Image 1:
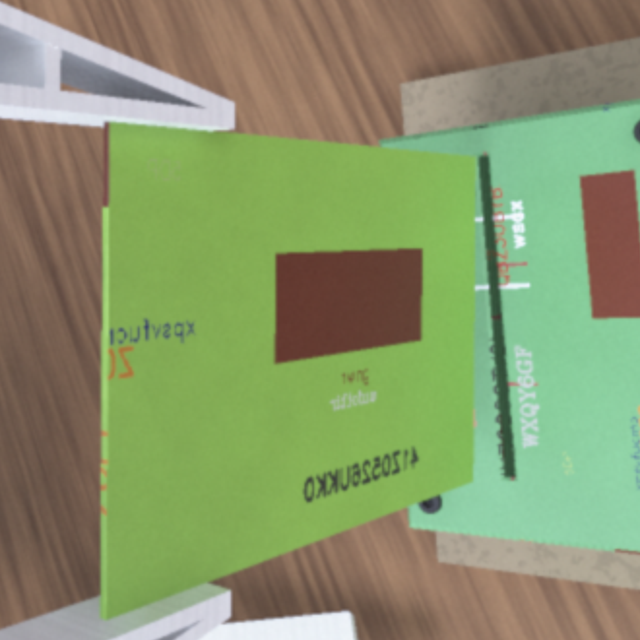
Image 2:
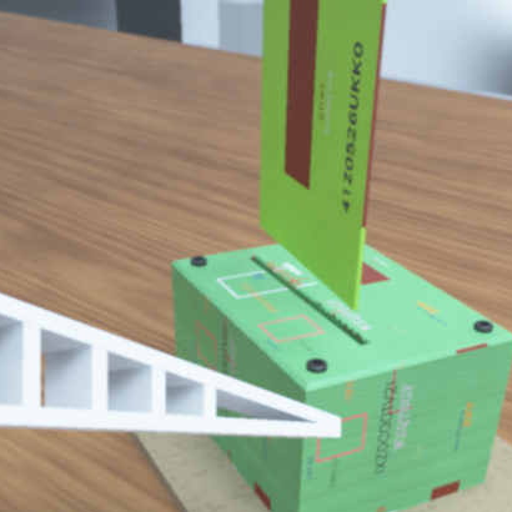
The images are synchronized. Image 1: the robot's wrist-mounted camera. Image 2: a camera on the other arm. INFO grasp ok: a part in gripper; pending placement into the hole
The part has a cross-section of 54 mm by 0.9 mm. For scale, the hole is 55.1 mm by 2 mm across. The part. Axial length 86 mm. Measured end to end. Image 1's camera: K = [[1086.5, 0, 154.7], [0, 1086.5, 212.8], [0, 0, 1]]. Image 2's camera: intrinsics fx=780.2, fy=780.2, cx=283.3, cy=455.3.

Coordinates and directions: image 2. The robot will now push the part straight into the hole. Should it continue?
Not yet. Roll the part 5.5° anticlockwise, as seen from its tail end. Then push it straight in.
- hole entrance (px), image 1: [495, 314]
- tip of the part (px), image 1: [472, 318]
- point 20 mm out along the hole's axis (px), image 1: [438, 322]
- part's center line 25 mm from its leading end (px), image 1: [395, 329]
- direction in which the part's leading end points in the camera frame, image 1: [0.68, 0.01, 0.73]
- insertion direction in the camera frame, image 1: [0.68, 0.01, 0.73]
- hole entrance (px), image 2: [302, 294]
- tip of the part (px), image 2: [303, 264]
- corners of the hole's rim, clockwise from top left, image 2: [248, 256], [255, 255], [368, 341], [360, 343]
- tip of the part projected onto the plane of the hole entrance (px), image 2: [301, 295]
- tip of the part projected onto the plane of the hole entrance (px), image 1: [493, 315]

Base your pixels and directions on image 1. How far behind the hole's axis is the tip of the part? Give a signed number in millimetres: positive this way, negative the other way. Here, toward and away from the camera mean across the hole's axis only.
0.3

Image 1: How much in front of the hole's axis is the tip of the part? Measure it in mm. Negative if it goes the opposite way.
-0.3

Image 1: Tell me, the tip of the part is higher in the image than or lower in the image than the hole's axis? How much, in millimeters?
0.1 mm lower
